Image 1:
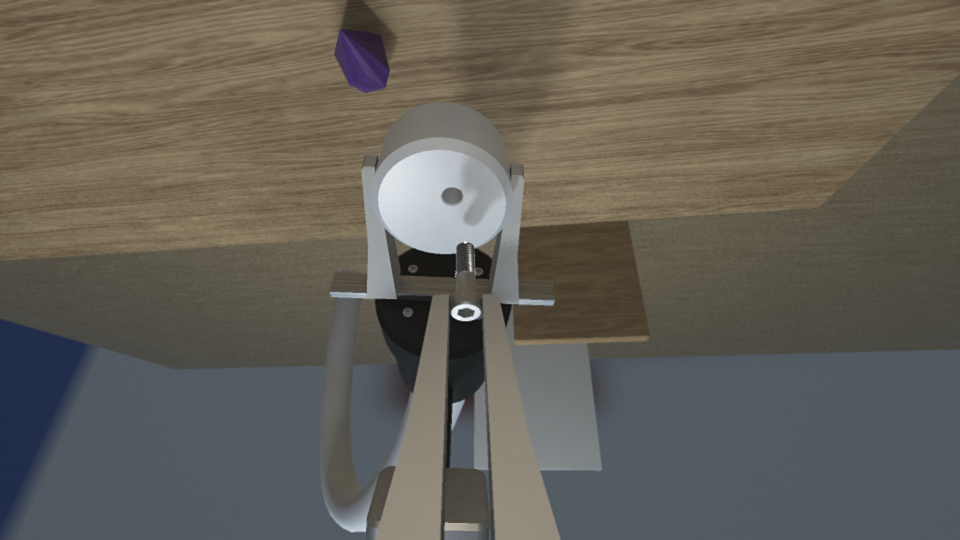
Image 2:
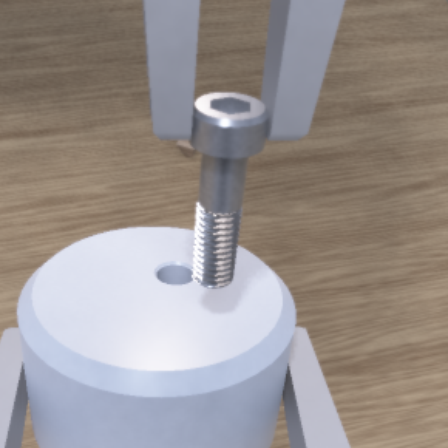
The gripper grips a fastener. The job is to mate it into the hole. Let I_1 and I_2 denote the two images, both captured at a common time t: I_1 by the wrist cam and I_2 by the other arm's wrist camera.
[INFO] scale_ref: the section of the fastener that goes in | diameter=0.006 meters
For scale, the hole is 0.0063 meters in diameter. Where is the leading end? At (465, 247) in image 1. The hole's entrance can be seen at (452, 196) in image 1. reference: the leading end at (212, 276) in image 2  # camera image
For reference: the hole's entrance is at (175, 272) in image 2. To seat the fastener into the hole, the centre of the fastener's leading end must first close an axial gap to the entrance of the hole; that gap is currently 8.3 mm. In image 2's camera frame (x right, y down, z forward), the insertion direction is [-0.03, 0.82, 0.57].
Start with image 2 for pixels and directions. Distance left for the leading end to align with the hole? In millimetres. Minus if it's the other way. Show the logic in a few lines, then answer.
Leading end at (212, 276), hole at (175, 272)
Gap along the axis ≈ 8.3 mm
Pushed straight in, it lands at (208, 322)
Its miss has a component of 36.2 px right
Scale that way ≈ 6.34 px/mm
Offset = 36.2 / 6.34 = 5.7 mm
So: 5.7
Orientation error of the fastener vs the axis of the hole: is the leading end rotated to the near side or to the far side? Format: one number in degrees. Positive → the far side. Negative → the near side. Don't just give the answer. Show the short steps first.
If it were straight, the fastener would be seen about 57° from end-on
It's seen about 53° from end-on
Its rear end leans 57 - 53 = 4° to the near side, so its leading end points to the far side
So: 4
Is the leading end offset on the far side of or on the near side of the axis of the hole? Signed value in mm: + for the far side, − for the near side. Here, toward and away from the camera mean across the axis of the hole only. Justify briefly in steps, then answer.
Image 2: leading end at (212, 276), hole at (175, 272)
Image 1: leading end at (465, 247), hole at (452, 196)
Let g be the gap along the axis, d the offset away from image 2's camera, and s the offset to the right in image 2
s ≈ 5.7 mm
In image 2 it looks -0.3 mm out along the axis: 0.84 g + 0.55 d - 0.02 s = -0.3
In image 1 it looks 15.8 mm out along the axis: 0.58 g - 0.81 d + 0.07 s = 15.8
Solving: g = 8.3 mm, d = -13.1 mm
So: -13.1
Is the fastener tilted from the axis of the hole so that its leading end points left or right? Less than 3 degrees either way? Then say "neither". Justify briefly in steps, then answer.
Leading end at (212, 276)
20 mm back along its center line: (226, 145)
If it were straight, that would be at (224, 140)
The difference has a component of 1.5 px right
At about 8.21 px/mm, that's 1.5 / 8.21 = 0.2 mm
Its rear end leans asin(0.2 / 20) = 1° that way, so its leading end points left
So: neither
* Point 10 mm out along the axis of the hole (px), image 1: (451, 217)
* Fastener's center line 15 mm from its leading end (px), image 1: (465, 284)
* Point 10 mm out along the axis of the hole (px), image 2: (177, 219)
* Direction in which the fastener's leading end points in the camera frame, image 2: [-0.04, 0.78, 0.63]
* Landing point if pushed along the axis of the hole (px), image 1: (465, 230)
